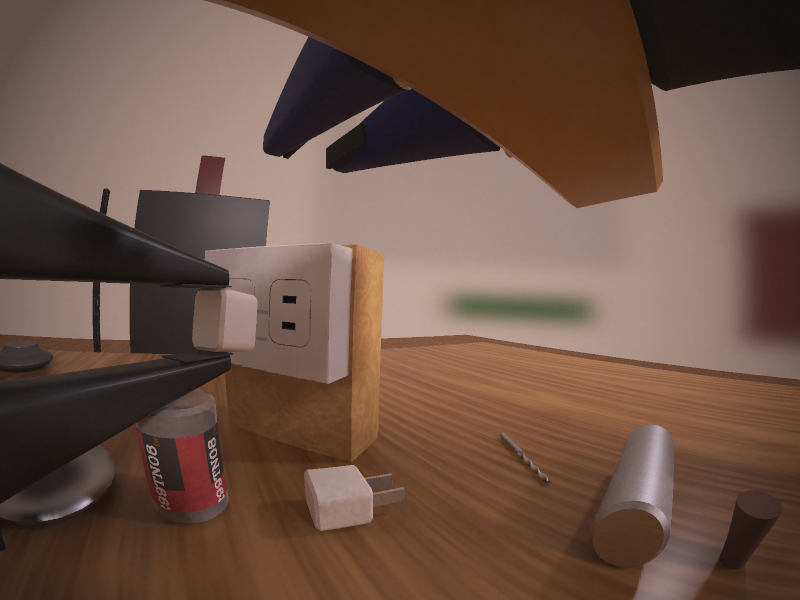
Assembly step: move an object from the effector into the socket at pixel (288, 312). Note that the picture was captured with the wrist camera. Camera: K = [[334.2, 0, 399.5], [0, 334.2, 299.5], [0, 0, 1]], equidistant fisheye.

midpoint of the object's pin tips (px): (262, 325)
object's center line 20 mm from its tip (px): (236, 322)
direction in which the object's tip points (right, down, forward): [0.23, 0.13, 0.96]
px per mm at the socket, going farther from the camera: 1.6
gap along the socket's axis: 6.2 mm
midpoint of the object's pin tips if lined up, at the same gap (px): (280, 313)
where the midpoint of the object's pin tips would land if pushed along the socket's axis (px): (270, 324)
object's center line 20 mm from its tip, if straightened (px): (232, 328)
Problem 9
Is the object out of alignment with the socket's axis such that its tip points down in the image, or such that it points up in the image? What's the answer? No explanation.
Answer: down
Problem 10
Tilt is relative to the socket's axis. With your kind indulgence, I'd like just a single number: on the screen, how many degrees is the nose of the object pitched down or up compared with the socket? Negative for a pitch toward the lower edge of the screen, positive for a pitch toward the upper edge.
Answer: -7°
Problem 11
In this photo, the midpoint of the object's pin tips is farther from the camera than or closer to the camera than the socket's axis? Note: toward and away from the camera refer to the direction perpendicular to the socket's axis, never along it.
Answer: farther
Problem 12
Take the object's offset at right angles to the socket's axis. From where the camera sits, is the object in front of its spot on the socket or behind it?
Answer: behind
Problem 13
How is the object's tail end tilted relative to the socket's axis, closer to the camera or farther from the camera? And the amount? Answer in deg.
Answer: 6° closer
